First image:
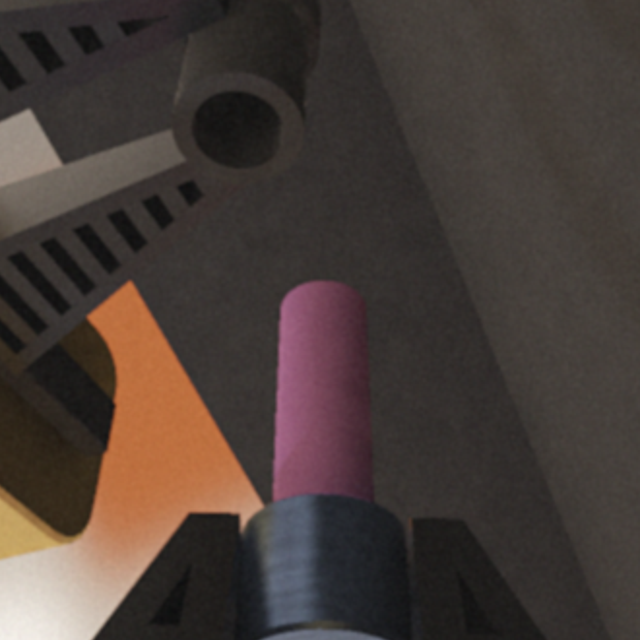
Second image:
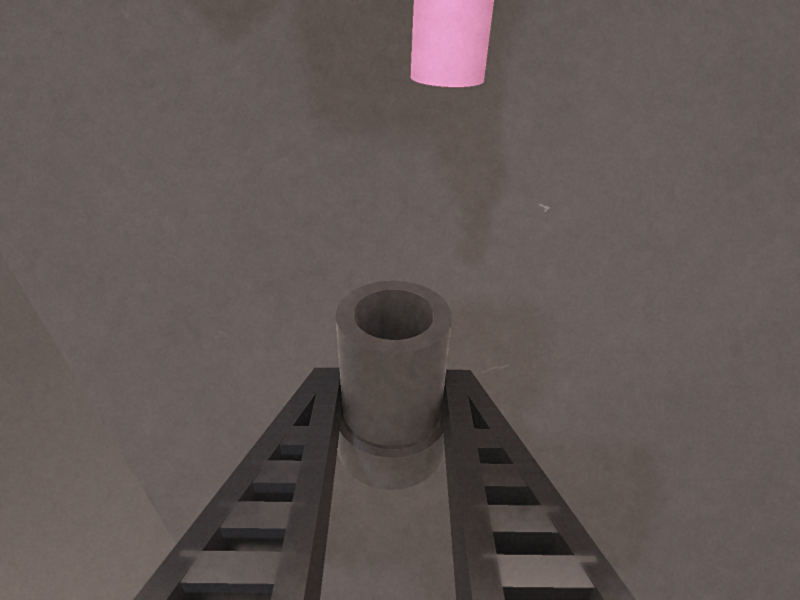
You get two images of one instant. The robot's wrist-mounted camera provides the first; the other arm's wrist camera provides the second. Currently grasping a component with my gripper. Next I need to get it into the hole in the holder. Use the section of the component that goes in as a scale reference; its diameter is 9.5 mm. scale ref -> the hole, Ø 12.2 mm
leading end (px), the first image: (323,311)
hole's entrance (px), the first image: (237,131)
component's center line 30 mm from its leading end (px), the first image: (323,552)
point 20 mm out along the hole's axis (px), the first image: (223,232)
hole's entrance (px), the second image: (393,313)
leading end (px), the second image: (447,78)
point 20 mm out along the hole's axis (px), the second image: (396,188)
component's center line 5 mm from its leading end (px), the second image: (450,35)
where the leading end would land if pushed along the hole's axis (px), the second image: (432,276)
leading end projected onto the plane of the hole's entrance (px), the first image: (328,143)

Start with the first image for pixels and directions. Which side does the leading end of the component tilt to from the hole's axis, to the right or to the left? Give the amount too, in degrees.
left, 1.2°

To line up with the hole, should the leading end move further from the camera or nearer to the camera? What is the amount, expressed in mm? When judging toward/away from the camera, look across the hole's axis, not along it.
nearer, 0.5 mm

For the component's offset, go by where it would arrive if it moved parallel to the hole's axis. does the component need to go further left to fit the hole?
yes
